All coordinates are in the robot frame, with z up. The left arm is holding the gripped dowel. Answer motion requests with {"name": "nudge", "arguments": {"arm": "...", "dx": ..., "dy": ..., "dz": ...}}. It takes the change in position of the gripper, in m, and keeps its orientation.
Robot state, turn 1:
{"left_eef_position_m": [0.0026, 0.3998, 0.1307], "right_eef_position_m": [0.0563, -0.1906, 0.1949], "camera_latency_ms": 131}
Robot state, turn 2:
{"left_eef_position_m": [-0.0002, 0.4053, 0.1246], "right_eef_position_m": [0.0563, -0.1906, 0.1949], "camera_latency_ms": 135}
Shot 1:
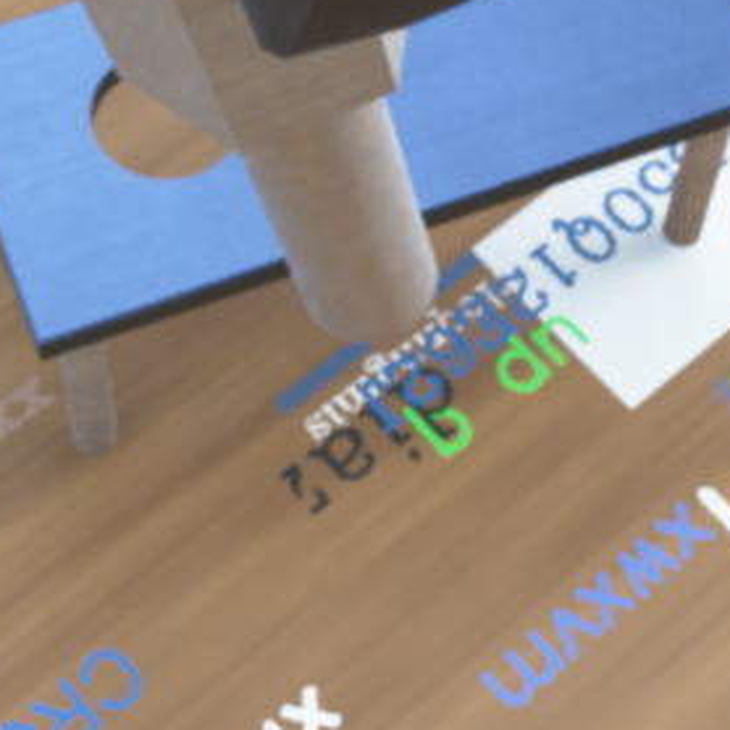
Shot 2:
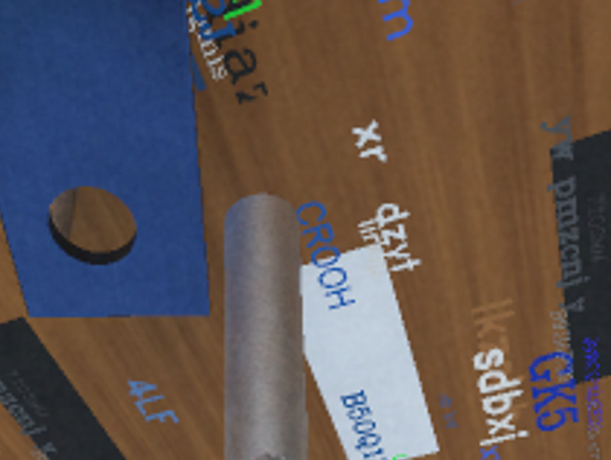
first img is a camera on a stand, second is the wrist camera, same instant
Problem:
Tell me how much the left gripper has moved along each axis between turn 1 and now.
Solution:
[-0.0028, 0.0055, -0.0061]
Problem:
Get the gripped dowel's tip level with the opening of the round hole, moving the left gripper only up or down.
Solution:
{"name": "nudge", "arguments": {"arm": "left", "dx": 0.0000, "dy": 0.0000, "dz": -0.0120}}
